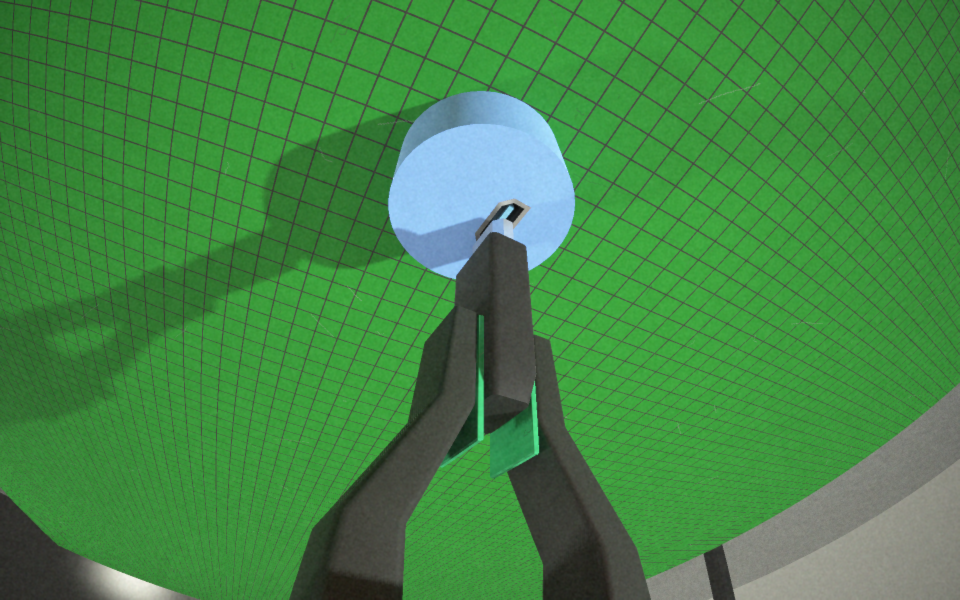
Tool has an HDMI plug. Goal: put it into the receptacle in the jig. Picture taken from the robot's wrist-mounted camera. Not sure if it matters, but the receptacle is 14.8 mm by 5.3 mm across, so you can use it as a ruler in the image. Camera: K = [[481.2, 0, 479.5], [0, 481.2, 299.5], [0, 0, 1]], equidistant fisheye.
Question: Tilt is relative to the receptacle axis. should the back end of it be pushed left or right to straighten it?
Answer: right

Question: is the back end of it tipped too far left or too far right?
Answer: left

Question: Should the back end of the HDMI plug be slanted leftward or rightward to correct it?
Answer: It should be slanted rightward.

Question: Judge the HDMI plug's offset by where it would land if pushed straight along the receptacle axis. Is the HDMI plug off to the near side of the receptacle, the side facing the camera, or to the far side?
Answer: far

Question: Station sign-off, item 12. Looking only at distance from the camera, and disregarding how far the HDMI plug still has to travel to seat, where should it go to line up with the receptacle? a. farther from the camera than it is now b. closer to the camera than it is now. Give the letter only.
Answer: b

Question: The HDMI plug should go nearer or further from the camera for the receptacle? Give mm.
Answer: Nearer, 2.0 mm.

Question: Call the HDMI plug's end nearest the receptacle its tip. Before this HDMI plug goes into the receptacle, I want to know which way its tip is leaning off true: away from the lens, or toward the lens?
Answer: Toward the lens

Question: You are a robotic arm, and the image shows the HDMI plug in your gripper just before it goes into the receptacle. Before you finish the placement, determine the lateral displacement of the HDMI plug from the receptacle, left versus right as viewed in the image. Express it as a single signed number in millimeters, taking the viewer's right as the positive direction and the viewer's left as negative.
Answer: -2.5 mm

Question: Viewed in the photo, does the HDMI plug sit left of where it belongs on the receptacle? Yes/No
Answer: Yes

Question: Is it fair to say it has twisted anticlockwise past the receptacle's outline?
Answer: Yes

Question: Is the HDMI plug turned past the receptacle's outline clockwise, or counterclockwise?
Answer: counterclockwise

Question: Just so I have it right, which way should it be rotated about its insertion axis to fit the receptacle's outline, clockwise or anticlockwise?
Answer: Clockwise
